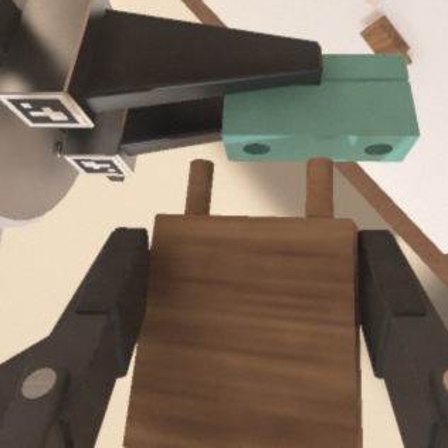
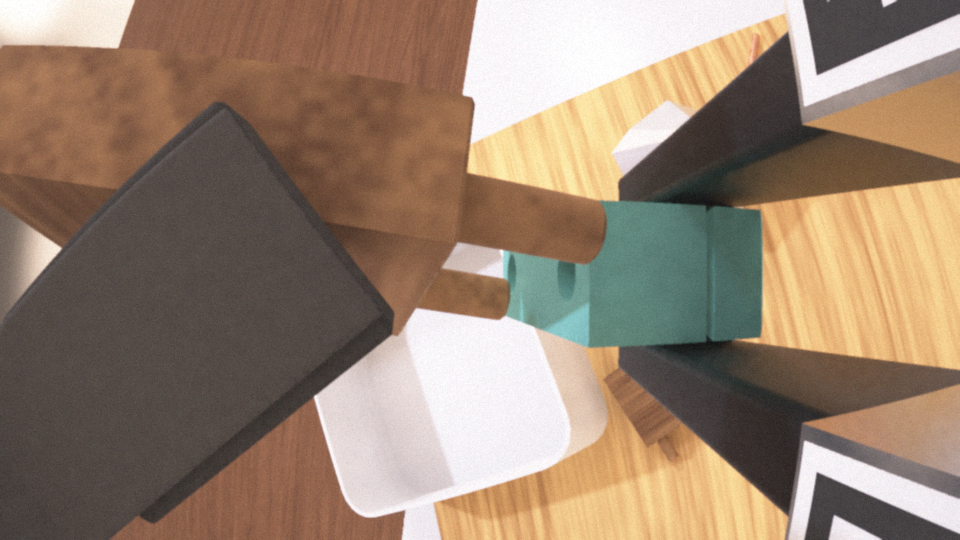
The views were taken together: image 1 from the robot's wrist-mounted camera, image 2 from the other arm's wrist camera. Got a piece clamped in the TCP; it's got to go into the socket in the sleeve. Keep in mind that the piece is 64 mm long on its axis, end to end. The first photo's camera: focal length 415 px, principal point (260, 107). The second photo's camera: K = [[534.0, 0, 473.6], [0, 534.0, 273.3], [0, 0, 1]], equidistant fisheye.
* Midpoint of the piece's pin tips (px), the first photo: (258, 160)
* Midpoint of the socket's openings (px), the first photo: (317, 149)
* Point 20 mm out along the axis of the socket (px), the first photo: (321, 225)
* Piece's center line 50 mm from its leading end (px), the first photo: (245, 382)
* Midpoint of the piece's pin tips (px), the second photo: (540, 273)
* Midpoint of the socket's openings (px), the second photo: (533, 273)
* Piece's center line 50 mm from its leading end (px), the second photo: (155, 210)
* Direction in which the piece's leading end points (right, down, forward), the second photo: [0.97, 0.16, 0.19]
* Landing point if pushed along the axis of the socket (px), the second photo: (564, 273)
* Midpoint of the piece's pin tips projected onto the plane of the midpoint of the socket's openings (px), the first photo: (258, 149)

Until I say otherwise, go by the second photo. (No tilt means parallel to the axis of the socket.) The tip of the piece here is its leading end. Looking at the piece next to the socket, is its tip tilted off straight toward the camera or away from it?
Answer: Its tip is tilted off away from the camera.

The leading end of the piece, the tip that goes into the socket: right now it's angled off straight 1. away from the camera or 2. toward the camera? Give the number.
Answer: 1

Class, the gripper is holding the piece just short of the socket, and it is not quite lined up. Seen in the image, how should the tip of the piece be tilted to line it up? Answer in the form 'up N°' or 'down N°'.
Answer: up 9°

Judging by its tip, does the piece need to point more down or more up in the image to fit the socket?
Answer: up

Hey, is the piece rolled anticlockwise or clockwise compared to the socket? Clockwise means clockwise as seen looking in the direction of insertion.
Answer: Anticlockwise

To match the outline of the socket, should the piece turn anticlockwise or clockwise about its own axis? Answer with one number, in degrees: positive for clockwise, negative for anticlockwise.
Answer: 15

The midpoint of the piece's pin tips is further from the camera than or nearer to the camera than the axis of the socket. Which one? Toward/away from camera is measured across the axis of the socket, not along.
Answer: Nearer

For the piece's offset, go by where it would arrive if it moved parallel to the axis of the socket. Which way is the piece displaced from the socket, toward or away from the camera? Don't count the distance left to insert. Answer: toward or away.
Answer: toward

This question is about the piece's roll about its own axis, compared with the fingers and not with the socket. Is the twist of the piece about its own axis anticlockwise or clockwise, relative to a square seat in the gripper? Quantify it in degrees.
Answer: Anticlockwise, 18°
